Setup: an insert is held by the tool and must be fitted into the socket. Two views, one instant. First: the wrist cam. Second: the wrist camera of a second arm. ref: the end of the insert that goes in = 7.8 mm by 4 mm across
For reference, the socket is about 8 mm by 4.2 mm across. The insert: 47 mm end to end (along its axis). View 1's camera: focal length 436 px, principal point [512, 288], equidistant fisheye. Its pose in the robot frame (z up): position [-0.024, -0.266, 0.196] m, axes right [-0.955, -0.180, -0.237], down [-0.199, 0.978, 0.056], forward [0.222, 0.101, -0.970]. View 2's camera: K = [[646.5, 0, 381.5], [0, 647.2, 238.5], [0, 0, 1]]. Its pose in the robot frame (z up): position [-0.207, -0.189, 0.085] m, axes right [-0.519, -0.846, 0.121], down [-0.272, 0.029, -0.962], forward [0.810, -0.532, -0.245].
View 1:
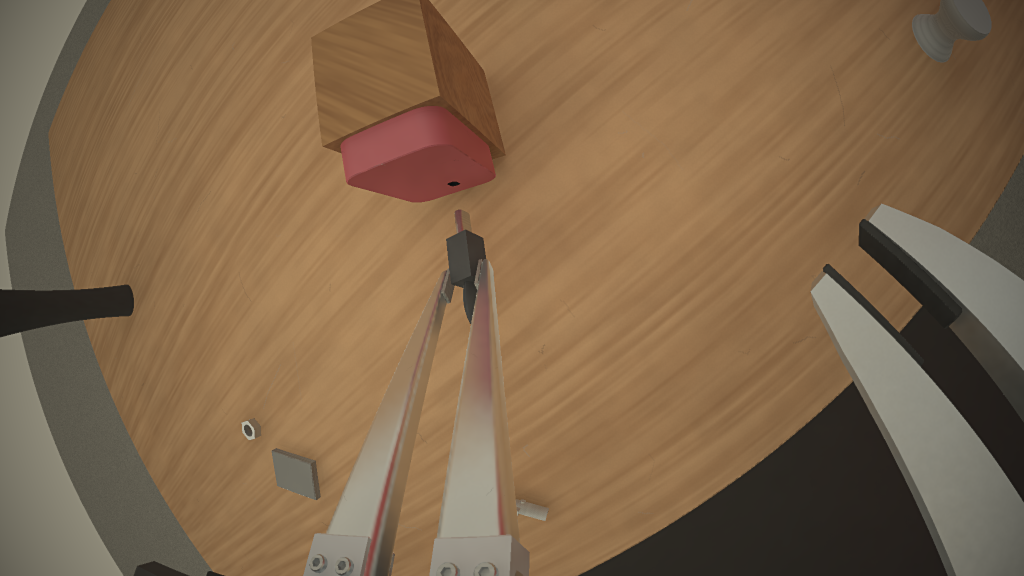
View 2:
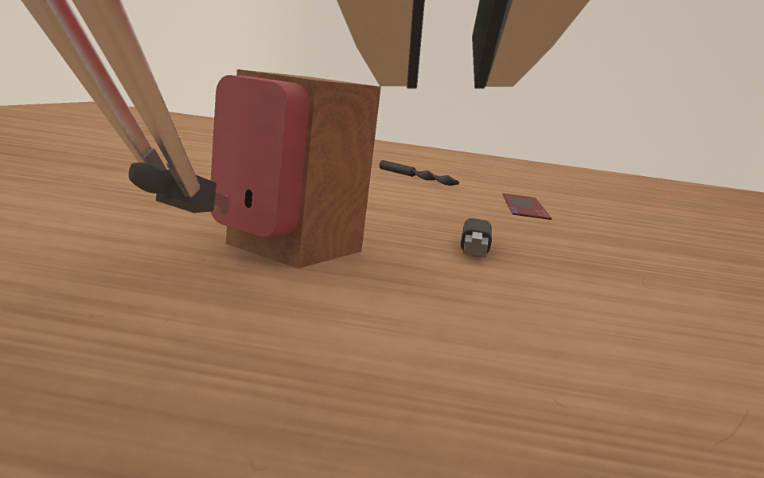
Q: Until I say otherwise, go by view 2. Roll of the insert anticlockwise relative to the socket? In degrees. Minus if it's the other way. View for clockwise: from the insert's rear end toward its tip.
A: 17

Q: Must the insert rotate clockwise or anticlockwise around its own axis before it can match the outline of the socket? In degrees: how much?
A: clockwise, 17°

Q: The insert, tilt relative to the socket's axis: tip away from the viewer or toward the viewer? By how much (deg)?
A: away, 7°

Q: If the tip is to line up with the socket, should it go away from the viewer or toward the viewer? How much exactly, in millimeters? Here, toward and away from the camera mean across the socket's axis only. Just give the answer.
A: toward, 0.5 mm

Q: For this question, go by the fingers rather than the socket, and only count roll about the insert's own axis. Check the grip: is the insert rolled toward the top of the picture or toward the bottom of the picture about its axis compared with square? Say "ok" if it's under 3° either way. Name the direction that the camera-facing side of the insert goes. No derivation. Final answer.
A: up

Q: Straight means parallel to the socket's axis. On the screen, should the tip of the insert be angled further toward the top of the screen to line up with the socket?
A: Yes

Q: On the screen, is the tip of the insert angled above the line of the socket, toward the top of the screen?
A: No

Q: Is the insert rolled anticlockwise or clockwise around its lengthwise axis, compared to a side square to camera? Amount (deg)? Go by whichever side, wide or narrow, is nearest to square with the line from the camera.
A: anticlockwise, 19°

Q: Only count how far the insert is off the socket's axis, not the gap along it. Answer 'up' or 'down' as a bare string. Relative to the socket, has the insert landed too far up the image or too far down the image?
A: down
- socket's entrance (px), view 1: [453, 183]
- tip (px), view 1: [461, 213]
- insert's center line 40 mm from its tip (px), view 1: [473, 304]
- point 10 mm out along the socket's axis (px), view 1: [459, 206]
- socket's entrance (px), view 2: [248, 198]
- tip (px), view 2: [225, 205]
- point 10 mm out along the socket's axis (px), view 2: [230, 200]
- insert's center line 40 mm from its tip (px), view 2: [148, 177]
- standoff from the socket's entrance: 12.7 mm
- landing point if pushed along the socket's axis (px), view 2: [248, 202]
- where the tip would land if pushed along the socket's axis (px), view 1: [455, 184]

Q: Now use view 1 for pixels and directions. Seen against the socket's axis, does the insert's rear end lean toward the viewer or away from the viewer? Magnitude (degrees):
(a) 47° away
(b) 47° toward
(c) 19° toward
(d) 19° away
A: c

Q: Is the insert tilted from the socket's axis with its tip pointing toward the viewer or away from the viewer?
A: away
